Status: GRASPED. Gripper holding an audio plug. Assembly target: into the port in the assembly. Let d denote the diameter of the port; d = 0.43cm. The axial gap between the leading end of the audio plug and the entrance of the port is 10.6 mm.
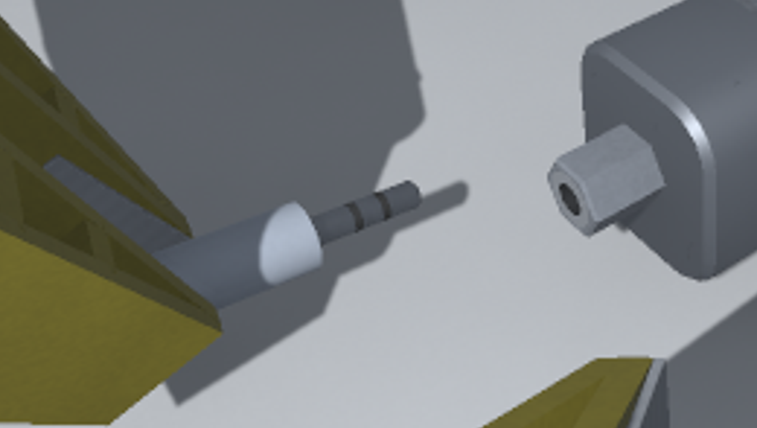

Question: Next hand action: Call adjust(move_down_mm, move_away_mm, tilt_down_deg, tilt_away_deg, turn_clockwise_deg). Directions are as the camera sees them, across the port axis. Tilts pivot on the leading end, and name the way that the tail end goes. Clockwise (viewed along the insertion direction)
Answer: adjust(9.1, -15.8, 5, 5, 0)
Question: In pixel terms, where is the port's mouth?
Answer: [570, 199]
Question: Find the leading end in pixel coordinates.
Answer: [416, 192]
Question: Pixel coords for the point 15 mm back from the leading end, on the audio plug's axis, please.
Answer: [296, 239]
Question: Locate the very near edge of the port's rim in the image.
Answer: [576, 196]
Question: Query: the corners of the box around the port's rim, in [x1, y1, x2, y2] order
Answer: [559, 183, 580, 215]
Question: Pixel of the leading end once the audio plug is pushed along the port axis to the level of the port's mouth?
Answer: [492, 155]
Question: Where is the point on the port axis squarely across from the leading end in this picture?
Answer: [490, 242]
